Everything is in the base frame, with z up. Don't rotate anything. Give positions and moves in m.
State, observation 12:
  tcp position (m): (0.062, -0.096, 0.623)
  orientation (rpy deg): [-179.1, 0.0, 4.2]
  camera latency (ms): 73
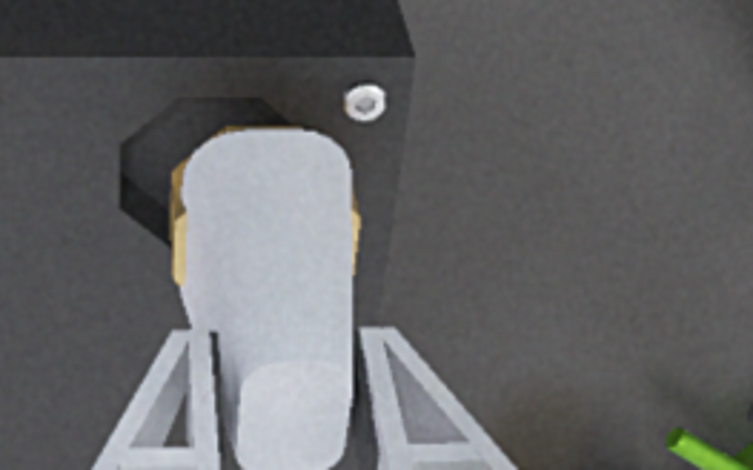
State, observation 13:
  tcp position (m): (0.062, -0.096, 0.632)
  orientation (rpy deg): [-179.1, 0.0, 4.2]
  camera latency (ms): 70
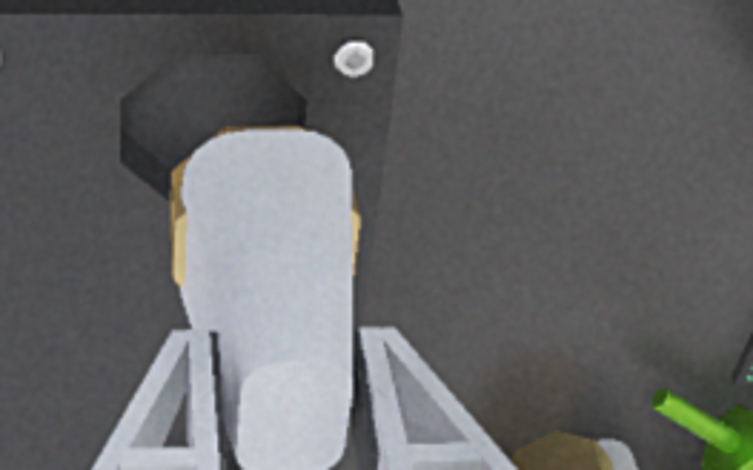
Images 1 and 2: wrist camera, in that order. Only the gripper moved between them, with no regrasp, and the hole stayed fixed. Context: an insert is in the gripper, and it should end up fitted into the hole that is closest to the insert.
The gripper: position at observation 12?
(0.062, -0.096, 0.623)
